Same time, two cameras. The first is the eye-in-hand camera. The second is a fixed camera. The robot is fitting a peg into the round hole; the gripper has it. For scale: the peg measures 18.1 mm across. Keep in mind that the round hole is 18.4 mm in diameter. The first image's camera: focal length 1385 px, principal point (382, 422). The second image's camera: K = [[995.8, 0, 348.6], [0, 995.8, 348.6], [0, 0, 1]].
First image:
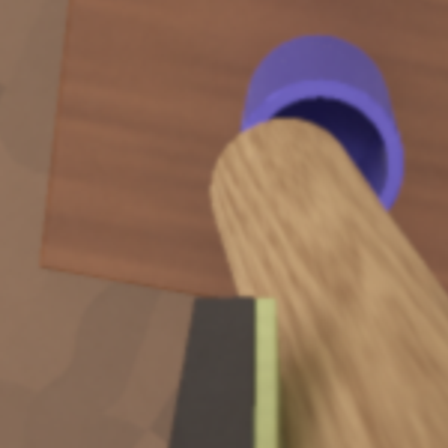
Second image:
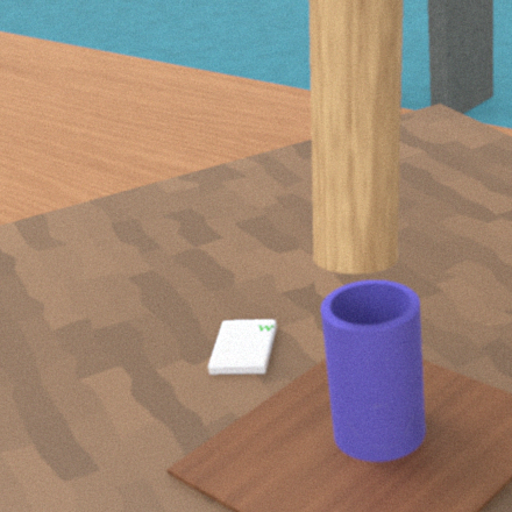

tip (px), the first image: (283, 191)
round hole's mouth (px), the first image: (320, 165)
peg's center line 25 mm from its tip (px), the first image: (313, 252)
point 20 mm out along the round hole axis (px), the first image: (321, 206)
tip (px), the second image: (355, 258)
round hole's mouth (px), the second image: (370, 303)
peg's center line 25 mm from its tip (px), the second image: (355, 143)
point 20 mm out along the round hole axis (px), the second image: (364, 223)
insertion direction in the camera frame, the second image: [0.07, 0.84, 0.54]
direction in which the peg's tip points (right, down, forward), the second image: [0.00, 0.90, 0.44]
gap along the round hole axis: 13.8 mm
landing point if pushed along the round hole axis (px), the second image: (360, 313)
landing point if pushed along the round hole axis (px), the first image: (285, 164)
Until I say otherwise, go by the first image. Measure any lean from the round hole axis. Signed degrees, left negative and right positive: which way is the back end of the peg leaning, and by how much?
+8°
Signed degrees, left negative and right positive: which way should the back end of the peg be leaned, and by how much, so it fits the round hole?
-8°
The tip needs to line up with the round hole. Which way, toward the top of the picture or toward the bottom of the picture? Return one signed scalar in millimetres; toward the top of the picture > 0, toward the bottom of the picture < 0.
-0.2
